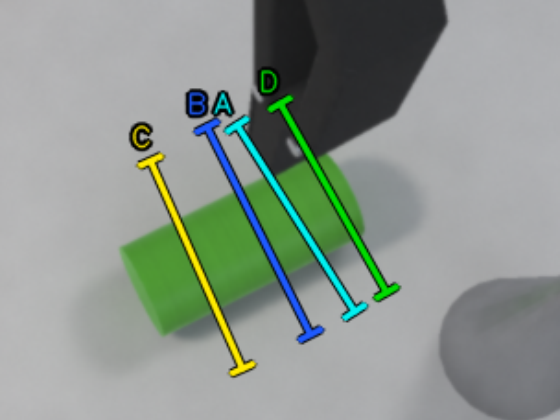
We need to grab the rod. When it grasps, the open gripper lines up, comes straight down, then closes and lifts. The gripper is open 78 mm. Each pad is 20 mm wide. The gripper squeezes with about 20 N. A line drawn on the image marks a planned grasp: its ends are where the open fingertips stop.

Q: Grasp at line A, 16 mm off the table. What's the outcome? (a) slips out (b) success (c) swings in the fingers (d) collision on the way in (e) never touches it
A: b
